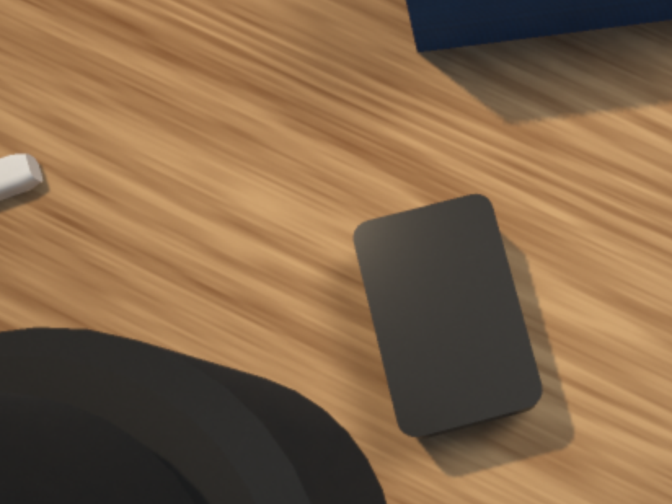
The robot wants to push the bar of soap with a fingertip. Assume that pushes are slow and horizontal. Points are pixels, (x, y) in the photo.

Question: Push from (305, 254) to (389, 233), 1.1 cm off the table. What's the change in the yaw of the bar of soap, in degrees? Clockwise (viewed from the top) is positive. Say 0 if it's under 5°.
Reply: 17
